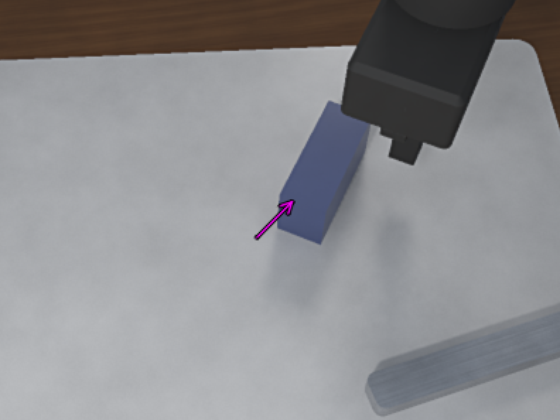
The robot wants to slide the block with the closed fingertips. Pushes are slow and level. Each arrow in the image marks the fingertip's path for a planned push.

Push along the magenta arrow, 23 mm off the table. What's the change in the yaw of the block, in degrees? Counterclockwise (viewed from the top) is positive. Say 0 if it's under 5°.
0
